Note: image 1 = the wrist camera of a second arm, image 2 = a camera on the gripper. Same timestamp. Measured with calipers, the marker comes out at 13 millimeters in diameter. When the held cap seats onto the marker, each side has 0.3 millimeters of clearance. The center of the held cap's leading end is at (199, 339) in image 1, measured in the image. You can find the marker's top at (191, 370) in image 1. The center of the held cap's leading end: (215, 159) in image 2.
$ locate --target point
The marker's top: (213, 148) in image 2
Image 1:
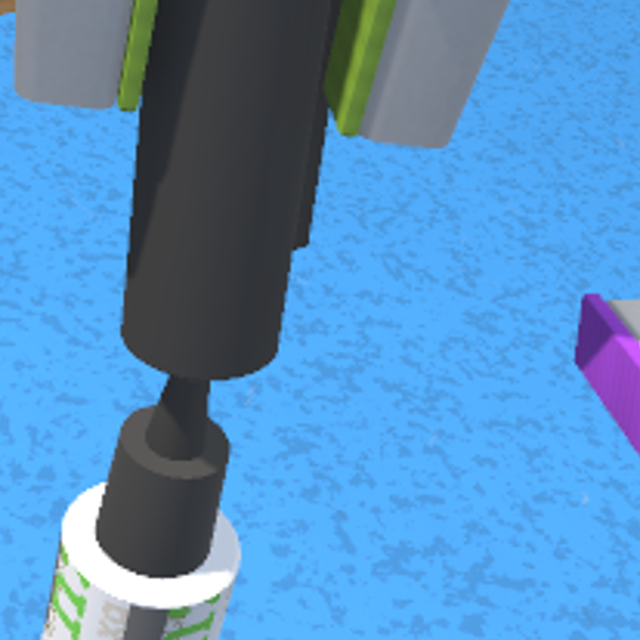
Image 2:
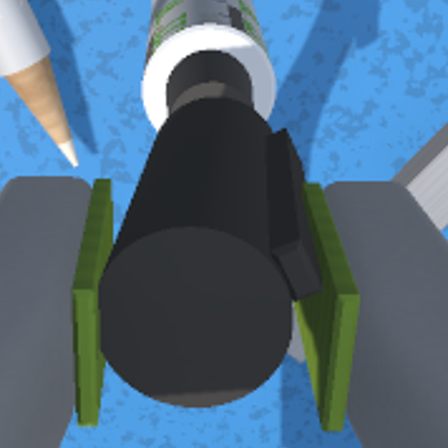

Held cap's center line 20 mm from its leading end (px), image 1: (221, 153)
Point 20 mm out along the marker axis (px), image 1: (231, 201)
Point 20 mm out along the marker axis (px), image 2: (219, 216)
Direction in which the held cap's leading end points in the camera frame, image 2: [0.10, -0.39, 0.92]
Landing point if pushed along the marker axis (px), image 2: (214, 147)
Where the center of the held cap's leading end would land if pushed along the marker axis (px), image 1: (192, 370)
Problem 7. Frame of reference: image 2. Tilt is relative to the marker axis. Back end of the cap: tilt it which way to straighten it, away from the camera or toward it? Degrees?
Away from the camera, 5.9°
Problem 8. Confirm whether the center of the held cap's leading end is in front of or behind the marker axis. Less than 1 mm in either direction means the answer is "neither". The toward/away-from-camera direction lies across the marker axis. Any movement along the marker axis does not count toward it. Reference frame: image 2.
neither
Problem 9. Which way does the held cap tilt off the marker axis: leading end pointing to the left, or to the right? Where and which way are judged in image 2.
Right
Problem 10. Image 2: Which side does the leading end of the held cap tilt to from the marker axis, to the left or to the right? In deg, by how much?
3.7° right
